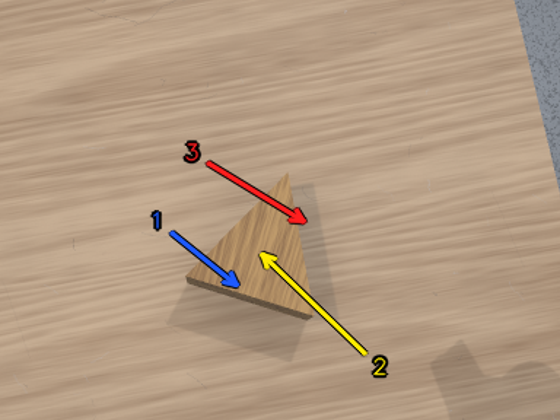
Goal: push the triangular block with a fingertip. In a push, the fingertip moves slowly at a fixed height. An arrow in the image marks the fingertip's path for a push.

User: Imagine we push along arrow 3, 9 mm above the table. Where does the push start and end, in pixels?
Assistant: From (208, 163) to (303, 221)

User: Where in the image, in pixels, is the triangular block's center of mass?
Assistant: (260, 258)

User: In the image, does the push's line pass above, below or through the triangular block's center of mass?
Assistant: Above it

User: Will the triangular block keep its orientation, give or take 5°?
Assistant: No
